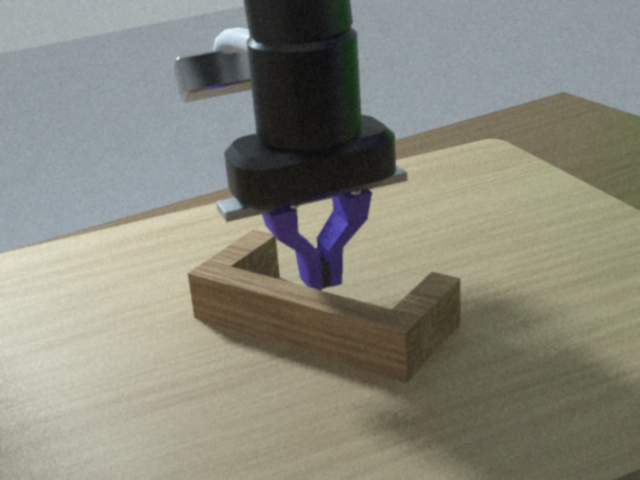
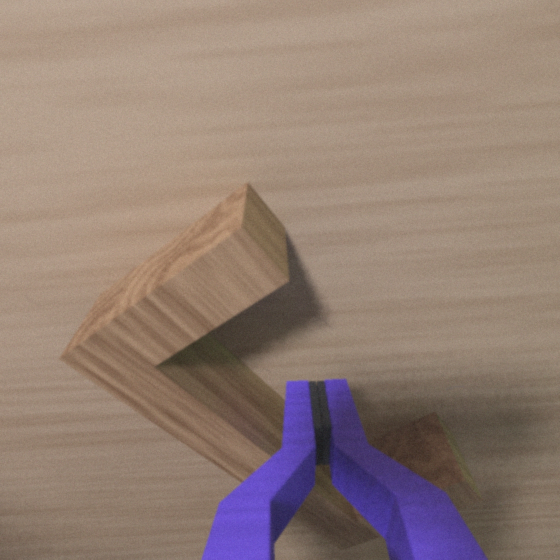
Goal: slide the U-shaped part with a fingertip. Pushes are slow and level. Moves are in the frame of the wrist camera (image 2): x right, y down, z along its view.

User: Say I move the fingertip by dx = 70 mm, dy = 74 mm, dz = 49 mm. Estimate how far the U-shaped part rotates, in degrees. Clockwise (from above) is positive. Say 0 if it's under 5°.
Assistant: 11

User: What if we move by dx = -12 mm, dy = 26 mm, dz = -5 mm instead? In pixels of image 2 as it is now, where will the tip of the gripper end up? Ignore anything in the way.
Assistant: (279, 487)
